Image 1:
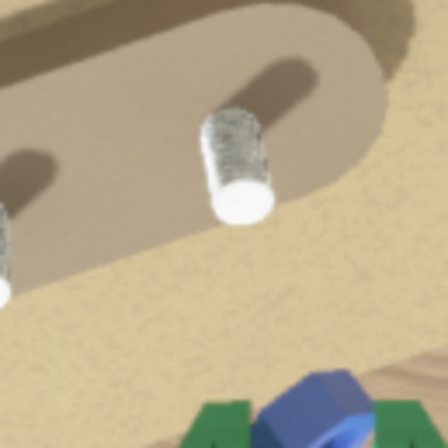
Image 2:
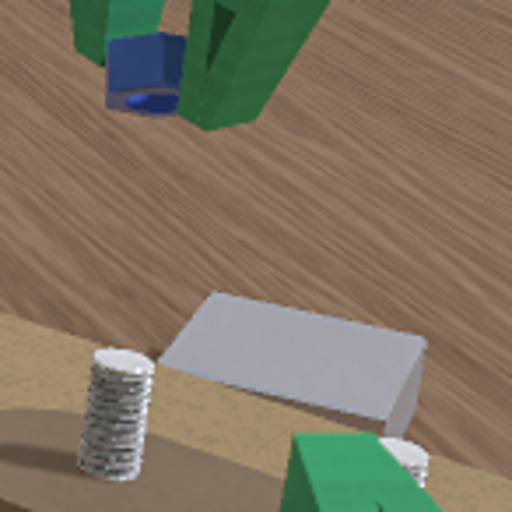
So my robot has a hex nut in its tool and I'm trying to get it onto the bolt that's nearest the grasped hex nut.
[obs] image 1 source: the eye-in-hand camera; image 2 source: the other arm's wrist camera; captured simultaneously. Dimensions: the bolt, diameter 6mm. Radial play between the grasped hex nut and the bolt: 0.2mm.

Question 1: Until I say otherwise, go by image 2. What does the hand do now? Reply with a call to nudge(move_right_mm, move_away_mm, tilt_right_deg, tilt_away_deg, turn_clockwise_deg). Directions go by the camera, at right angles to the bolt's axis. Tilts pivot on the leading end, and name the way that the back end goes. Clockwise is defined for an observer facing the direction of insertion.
nudge(-0.2, -1.6, 8, -30, 0)
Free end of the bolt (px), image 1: (244, 203)
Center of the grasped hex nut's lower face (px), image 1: (293, 405)
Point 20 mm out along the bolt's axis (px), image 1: (274, 358)
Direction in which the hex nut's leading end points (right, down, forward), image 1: [-0.58, -0.69, 0.43]
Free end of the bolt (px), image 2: (123, 359)
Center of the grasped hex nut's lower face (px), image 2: (159, 103)
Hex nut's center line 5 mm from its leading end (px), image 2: (158, 51)
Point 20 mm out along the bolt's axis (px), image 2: (150, 153)
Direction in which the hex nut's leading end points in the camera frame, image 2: [-0.05, 0.94, -0.33]
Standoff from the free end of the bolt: 24.4 mm
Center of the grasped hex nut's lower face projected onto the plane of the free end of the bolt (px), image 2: (125, 353)
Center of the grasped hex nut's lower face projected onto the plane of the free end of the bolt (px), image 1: (254, 211)
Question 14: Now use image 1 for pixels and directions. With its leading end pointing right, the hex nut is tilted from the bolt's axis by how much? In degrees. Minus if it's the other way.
-24
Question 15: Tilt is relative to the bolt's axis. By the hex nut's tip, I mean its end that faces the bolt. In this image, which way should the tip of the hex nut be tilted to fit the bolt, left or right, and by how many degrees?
Right, 24 degrees
